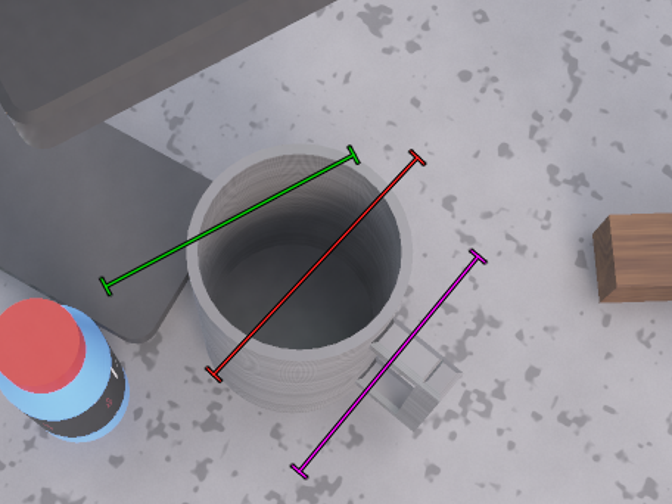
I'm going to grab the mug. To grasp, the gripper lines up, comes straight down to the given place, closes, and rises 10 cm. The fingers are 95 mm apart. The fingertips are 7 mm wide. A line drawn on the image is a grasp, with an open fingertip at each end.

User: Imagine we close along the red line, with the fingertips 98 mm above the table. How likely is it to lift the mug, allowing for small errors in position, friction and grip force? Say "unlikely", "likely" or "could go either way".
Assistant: likely
